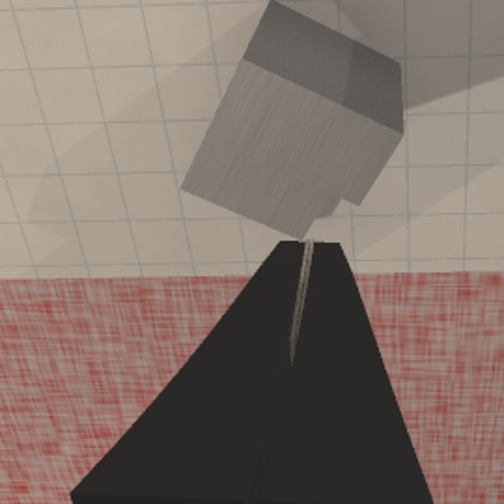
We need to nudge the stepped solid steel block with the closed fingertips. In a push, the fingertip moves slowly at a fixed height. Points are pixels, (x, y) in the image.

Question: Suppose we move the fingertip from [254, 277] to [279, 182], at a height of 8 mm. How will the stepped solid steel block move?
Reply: It slides along with almost no turn.
